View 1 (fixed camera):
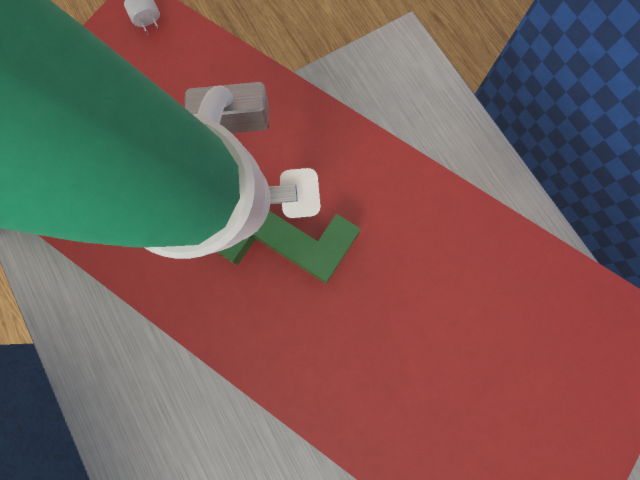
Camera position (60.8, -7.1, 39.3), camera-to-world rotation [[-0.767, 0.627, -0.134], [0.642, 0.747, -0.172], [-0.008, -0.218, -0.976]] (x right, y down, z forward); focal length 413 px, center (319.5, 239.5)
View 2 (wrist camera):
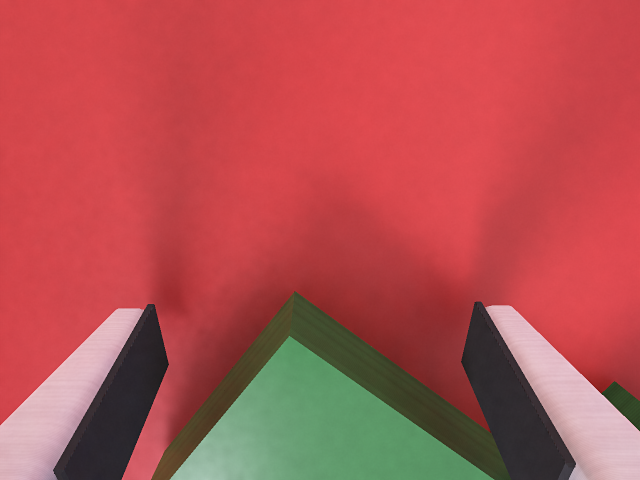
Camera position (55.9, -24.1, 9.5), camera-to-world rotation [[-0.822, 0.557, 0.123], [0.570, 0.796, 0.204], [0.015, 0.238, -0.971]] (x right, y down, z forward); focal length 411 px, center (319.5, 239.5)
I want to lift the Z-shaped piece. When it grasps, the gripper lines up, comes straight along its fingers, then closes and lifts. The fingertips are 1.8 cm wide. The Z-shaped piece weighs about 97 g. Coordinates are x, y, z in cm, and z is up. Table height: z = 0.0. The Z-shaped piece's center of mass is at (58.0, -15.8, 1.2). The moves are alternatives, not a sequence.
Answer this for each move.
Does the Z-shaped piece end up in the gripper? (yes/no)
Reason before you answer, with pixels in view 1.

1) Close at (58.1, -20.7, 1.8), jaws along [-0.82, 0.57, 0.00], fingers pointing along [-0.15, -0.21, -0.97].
Open fingertips: (216, 203) and (288, 197)
Their height above the table: 1.8 cm
Way in: clear.
The fingers overlap it by 0.9 cm from their tips.
They meet a corner or a slope.
That's too steep for friction to hold.
Answer: no

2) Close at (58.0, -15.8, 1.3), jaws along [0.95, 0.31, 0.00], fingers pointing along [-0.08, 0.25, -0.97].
Open fingertips: (265, 270) and (305, 210)
Their height above the table: 1.3 cm
Way in: clear.
The fingers overlap it by 1.4 cm from their tips.
Width at the pads: 2.6 cm
Once gripped, the pads press on it head-on.
Weight: about 97 g
Center of mass: (286, 240)
The pads can hold that.
Answer: yes

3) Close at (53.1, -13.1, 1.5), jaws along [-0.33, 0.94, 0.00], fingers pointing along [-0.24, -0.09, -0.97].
Open fingertips: (313, 210) and (376, 247)
Their height above the table: 1.5 cm
Way in: clear.
The fingers overlap it by 1.2 cm from their tips.
Width at the pads: 2.6 cm
Once gripped, the pads press on it head-on.
Weight: about 97 g
Center of mass: (286, 240)
The pads can hold that.
Answer: yes

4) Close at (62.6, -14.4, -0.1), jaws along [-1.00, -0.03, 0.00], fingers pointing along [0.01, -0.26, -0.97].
Open fingertips: (230, 308) and (286, 260)
Their height above the table: -0.1 cm
Way in: a finger hits the Z-shaped piece at (298, 263).
Answer: no

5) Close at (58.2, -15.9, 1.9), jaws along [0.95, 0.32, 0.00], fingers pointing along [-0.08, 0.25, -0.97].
Open fingertips: (263, 270) and (303, 208)
Their height above the table: 1.9 cm
Way in: clear.
The fingers overlap it by 0.7 cm from their tips.
Width at the pads: 2.6 cm
Once gripped, the pads press on it head-on.
Weight: about 97 g
Center of mass: (286, 240)
The pads can hold that.
Answer: yes

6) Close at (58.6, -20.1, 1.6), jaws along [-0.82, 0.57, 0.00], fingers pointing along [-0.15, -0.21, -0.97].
Open fingertips: (216, 212) and (289, 205)
Their height above the table: 1.6 cm
Way in: clear.
The fingers overlap it by 1.0 cm from their tips.
They meet a corner or a slope.
That's too steep for friction to hold.
Answer: no

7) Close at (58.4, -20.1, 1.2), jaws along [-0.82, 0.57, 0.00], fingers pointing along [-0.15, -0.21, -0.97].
Open fingertips: (219, 212) and (291, 206)
Their height above the table: 1.2 cm
Way in: clear.
The fingers overlap it by 1.4 cm from their tips.
They meet a corner or a slope.
That's too steep for friction to hold.
Answer: no

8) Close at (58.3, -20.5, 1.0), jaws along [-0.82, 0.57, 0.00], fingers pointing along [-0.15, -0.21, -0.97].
Open fingertips: (217, 209) and (288, 203)
Their height above the table: 1.0 cm
Way in: clear.
The fingers overlap it by 1.7 cm from their tips.
They meet a corner or a slope.
That's too steep for friction to hold.
Answer: no
